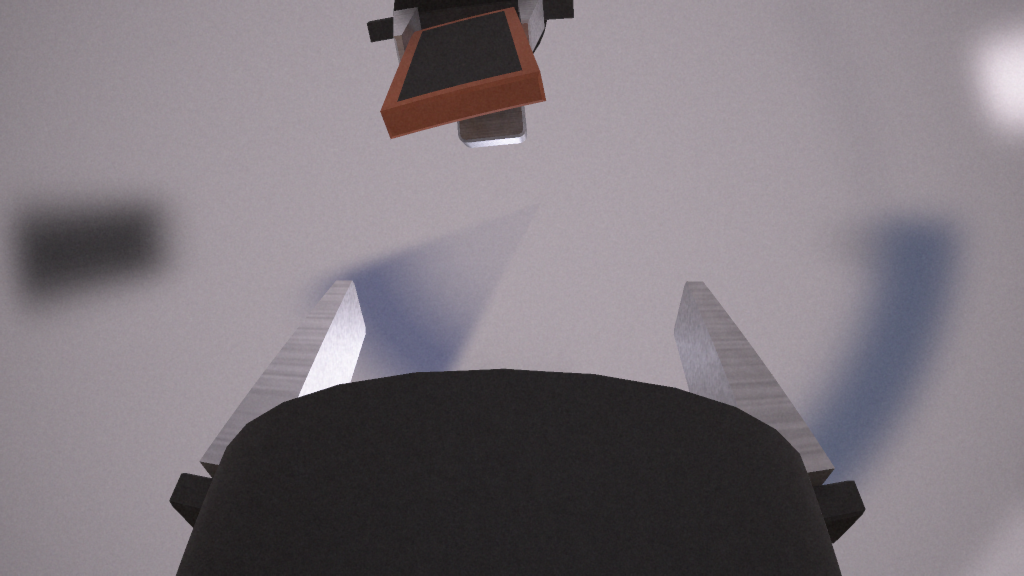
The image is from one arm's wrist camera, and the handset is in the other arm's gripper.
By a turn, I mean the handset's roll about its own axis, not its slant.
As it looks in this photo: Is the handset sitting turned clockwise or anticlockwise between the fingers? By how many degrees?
7° anticlockwise
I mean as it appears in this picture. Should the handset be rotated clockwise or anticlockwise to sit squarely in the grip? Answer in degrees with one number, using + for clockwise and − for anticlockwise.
+7
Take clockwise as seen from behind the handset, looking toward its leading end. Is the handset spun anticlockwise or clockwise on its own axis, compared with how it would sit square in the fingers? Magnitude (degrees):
7° clockwise
